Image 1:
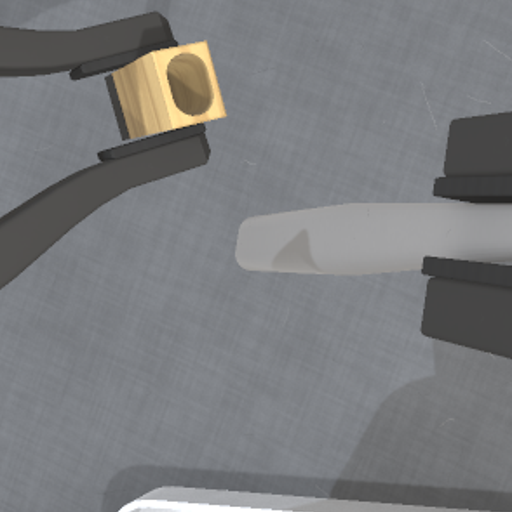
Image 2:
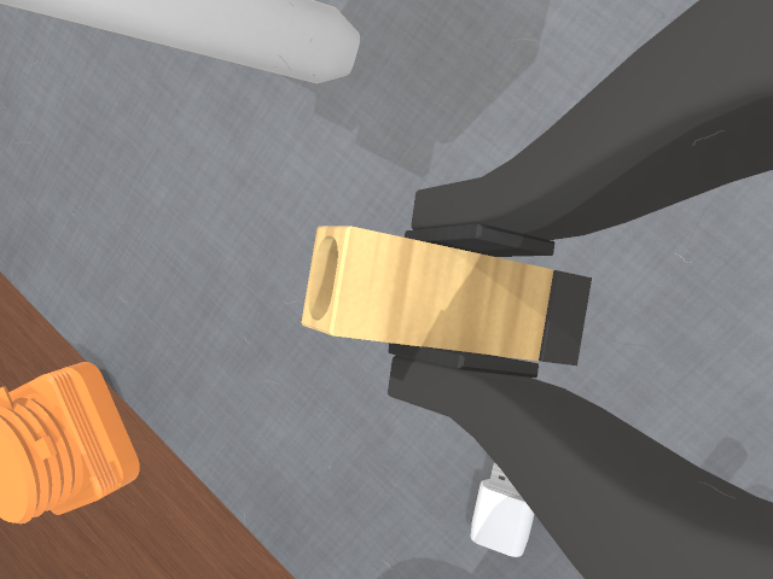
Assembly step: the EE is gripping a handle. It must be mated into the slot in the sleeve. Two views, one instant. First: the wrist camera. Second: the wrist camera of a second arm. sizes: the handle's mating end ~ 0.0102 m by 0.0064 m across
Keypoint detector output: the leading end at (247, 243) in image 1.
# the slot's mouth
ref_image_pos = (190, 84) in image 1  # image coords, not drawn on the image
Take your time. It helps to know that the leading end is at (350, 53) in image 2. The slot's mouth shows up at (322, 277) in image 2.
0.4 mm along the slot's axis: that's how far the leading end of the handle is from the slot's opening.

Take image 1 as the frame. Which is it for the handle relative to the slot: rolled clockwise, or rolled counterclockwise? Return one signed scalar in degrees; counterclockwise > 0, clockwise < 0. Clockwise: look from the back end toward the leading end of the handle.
-26
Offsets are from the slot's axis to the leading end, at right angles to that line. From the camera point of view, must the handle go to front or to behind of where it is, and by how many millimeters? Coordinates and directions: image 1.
To front, 7.7 mm
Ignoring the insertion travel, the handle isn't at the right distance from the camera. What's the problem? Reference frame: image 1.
It's too far from the camera.
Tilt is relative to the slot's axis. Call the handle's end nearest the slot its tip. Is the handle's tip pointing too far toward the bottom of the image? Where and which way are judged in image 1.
Yes
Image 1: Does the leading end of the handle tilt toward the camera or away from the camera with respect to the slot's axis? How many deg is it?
away, 3 degrees
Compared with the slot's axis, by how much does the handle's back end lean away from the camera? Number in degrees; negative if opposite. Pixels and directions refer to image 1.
-3
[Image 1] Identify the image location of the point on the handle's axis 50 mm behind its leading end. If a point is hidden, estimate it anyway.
(343, 239)
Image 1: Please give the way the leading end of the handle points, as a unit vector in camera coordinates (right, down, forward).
[-0.43, 0.03, 0.90]
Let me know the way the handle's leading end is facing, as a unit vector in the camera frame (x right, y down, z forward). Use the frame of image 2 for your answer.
[0.86, 0.07, 0.51]
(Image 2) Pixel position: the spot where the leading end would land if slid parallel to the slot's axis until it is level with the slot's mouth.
(352, 54)
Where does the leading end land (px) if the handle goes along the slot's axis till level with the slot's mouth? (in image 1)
(247, 243)
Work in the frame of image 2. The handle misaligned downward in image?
No
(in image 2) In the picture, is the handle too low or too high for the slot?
It's too high in the picture.
